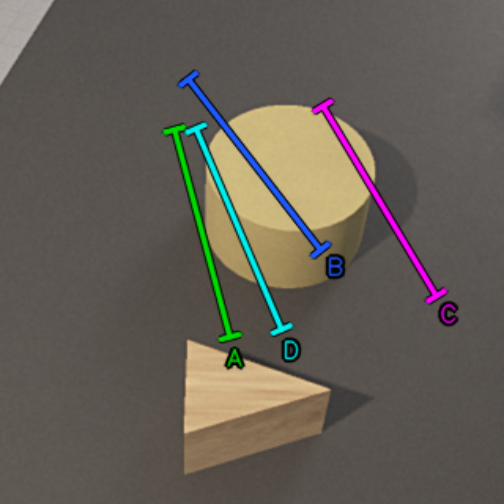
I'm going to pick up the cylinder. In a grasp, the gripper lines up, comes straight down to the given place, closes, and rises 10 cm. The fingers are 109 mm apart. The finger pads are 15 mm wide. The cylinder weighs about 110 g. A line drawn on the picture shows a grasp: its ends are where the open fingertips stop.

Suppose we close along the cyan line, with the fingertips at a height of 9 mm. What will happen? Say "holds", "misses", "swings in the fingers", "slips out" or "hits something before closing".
holds
